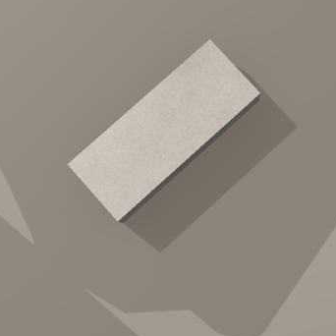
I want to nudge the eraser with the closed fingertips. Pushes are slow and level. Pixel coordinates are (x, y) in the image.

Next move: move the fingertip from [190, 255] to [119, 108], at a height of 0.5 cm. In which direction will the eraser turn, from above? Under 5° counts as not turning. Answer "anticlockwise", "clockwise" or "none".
clockwise
